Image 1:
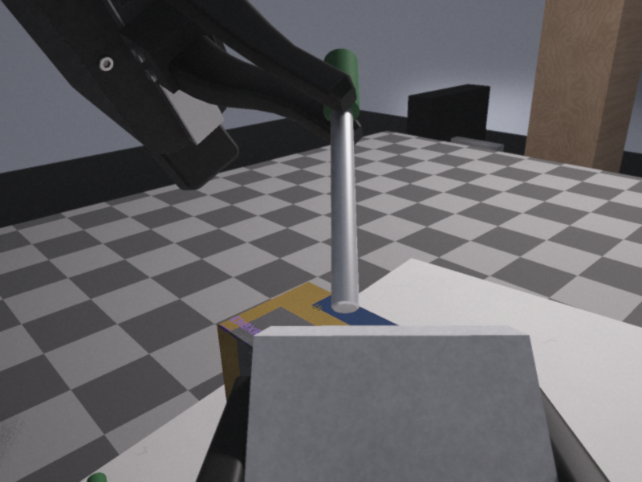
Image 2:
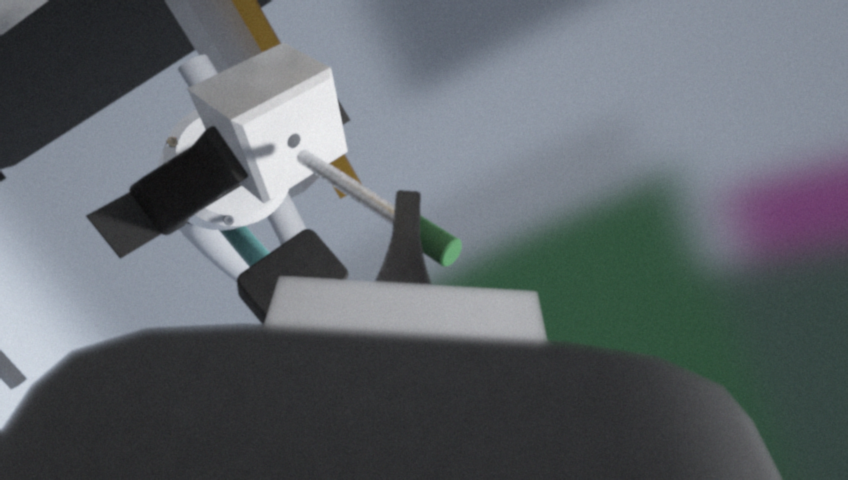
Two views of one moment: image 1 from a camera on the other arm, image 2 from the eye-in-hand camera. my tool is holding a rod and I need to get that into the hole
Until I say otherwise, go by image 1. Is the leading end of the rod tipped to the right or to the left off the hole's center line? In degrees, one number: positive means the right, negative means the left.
0
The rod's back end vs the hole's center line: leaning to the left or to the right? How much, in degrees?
0°
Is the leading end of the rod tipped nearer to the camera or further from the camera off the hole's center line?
nearer
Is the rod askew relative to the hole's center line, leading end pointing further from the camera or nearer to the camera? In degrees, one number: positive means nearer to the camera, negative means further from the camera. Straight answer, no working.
2
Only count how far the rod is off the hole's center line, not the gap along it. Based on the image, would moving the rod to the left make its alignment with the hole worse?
Yes
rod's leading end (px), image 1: (345, 308)
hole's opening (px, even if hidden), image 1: (365, 357)
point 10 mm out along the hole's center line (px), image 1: (363, 301)
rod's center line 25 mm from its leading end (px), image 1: (343, 192)
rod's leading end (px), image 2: (302, 156)
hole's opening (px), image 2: (293, 141)
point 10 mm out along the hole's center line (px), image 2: (312, 153)
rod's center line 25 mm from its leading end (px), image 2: (354, 189)
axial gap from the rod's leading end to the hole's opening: 9 mm
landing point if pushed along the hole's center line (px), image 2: (285, 144)
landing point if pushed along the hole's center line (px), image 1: (346, 357)
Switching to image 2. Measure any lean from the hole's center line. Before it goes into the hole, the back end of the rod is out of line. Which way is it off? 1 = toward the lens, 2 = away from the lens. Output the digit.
1
